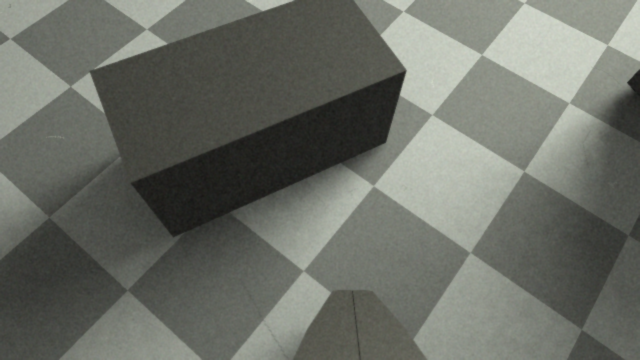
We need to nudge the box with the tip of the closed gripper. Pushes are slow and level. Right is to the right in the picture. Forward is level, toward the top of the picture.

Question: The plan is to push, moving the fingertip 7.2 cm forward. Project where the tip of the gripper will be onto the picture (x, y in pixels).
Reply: (344, 68)

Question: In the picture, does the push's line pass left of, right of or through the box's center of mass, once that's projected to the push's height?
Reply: Right of it

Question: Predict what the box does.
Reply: It slides, and turns counterclockwise by about 35° (seen from above).
